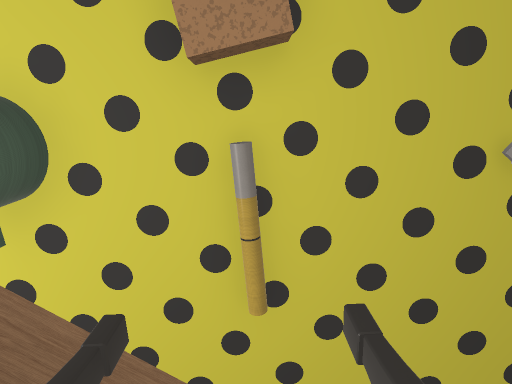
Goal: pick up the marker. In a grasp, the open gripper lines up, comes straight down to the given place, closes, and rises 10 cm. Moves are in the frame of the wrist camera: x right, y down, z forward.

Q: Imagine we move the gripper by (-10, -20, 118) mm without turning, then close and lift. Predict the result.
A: It's held firmly, and lifts cleanly.

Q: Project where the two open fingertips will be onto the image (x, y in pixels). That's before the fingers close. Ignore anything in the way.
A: (177, 236) and (287, 232)

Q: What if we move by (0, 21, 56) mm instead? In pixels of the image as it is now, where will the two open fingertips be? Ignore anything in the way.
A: (167, 320) and (316, 313)

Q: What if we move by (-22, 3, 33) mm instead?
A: (112, 305) and (282, 297)
